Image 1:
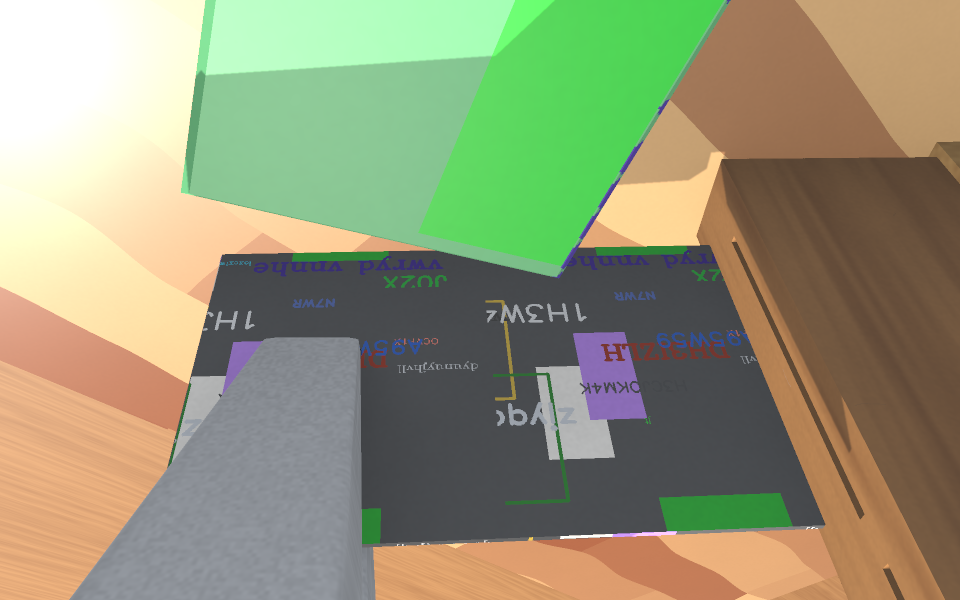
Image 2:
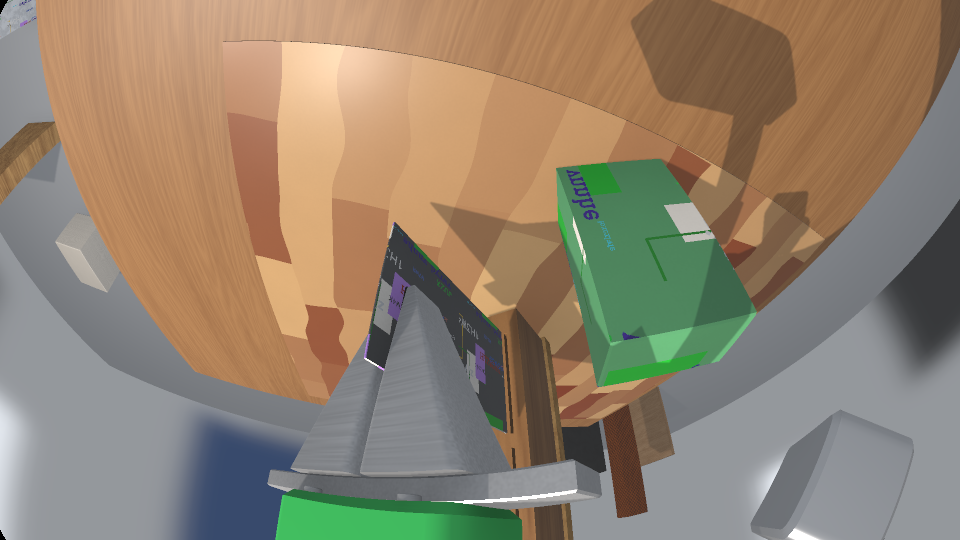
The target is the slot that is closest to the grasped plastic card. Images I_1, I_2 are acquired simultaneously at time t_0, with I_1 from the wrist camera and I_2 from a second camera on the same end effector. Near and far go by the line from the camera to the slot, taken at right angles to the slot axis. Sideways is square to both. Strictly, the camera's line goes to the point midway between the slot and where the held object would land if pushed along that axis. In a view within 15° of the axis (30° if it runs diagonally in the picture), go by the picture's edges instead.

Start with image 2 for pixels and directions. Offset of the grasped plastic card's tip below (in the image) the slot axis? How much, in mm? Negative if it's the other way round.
1.2
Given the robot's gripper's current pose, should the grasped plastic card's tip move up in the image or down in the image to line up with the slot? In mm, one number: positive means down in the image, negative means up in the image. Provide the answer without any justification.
-1.2
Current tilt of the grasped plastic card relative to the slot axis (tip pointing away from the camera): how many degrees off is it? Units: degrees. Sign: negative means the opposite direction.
-1
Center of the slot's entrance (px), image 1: (787, 355)
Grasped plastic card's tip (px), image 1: (758, 364)
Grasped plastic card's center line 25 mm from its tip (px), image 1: (598, 368)
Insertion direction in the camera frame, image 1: [1.00, -0.02, 0.07]
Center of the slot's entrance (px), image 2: (508, 380)
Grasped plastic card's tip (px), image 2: (503, 379)
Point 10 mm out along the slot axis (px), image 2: (499, 373)
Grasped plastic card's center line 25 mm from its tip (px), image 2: (477, 359)
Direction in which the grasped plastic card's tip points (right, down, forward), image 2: [0.48, 0.57, 0.67]
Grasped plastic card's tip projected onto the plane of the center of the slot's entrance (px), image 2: (507, 382)
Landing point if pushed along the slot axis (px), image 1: (788, 363)
